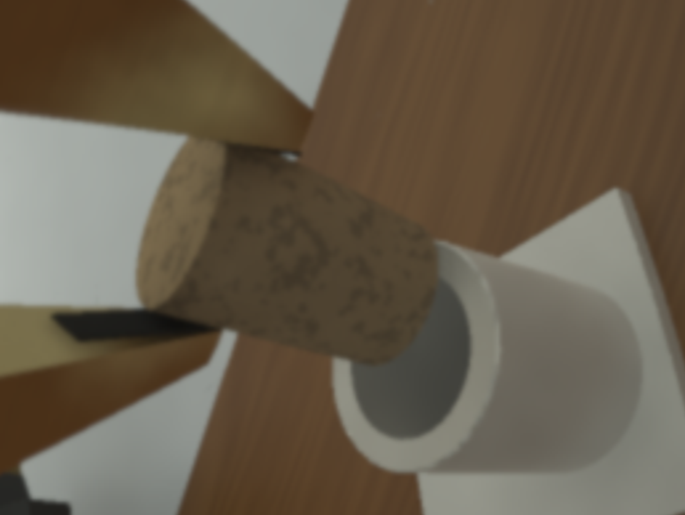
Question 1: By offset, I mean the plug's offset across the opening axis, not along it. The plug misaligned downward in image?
No
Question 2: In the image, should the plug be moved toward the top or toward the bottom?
Bottom
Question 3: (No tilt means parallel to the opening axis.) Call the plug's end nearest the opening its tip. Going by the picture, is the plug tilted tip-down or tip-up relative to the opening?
tip-down
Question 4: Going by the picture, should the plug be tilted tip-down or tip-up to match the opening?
tip-up
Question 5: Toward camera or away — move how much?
5 mm toward the camera.
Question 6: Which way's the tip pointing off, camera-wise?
Toward the camera.
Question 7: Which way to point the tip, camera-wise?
Away from the camera.
